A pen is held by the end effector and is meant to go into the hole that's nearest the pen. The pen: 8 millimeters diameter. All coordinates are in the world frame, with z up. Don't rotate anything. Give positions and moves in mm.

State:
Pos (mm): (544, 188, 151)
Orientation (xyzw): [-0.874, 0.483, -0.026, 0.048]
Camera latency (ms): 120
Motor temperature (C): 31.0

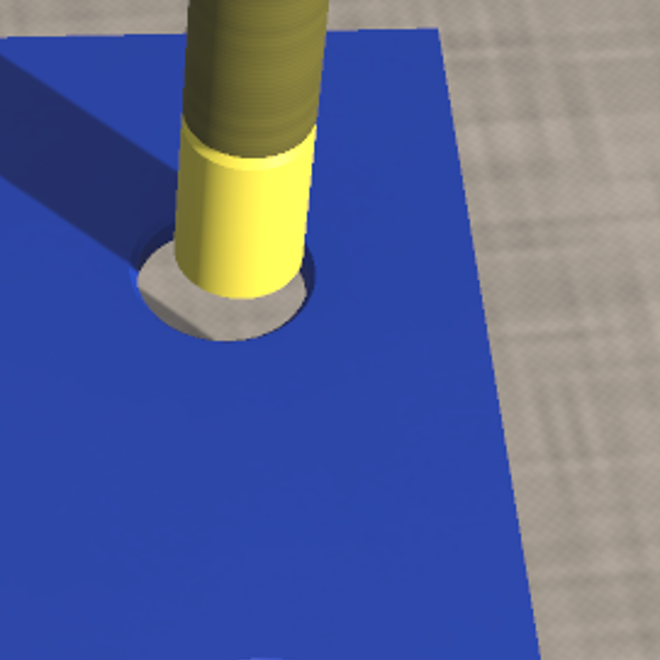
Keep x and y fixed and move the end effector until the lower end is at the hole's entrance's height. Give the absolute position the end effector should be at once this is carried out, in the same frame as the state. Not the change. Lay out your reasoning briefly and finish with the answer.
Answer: Now at (544, 188, 151)
Move by (0, 0, -1)
x: 544 + 0 = 544
y: 188 + 0 = 188
z: 151 - 1 = 150
Final answer: (544, 188, 150)

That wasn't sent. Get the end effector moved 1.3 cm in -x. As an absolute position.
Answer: (531, 188, 151)
